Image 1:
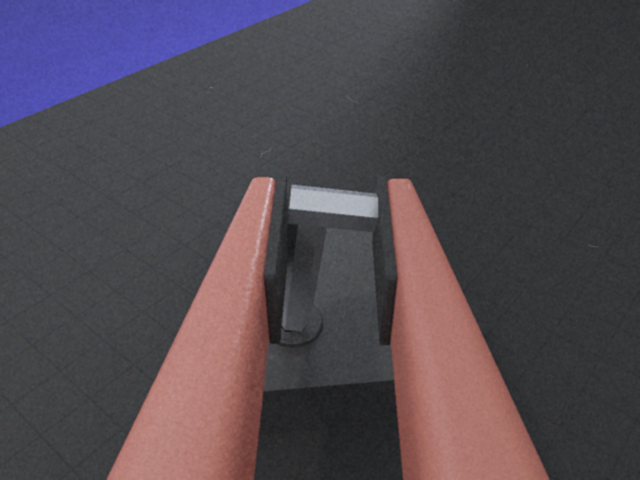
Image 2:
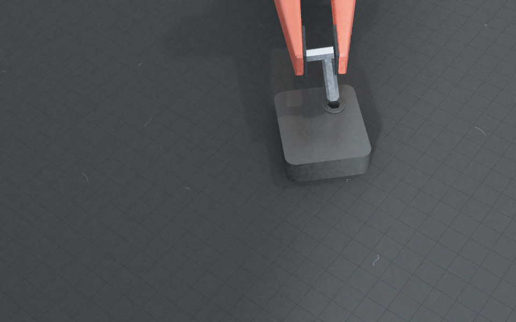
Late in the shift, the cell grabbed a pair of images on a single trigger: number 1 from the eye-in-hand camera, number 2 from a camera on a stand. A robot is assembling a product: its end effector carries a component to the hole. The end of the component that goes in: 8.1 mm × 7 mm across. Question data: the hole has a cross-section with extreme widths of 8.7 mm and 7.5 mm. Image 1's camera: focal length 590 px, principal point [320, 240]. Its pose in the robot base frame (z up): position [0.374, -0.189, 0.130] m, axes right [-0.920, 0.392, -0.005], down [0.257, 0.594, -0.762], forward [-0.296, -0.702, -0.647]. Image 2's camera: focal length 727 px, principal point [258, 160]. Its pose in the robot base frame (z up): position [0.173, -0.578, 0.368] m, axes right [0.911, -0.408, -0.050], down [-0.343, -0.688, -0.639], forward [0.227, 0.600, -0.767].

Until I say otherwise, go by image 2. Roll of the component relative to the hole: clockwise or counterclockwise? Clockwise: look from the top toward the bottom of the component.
Clockwise
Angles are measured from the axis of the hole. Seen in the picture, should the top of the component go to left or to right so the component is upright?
right
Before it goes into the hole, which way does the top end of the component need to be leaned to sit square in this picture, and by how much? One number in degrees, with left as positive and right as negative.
-8°
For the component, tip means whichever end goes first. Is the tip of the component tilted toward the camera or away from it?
toward
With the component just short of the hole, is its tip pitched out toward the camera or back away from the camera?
Out toward the camera
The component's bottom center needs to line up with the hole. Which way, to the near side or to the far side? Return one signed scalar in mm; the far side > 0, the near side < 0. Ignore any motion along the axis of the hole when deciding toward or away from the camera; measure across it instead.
-2.6
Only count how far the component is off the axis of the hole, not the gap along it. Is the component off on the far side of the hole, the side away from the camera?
Yes
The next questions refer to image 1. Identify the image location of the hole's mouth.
[293, 320]
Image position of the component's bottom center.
[293, 319]
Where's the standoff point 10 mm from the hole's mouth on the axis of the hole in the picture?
[292, 291]
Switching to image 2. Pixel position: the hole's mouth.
[333, 104]
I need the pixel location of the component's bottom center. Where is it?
[333, 98]
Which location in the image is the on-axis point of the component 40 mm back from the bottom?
[326, 49]
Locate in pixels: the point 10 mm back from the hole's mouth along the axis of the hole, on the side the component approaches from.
[334, 93]
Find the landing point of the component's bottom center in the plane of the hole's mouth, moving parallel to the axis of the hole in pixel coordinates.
[333, 101]
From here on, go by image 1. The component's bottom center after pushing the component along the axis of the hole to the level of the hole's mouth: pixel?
[294, 328]
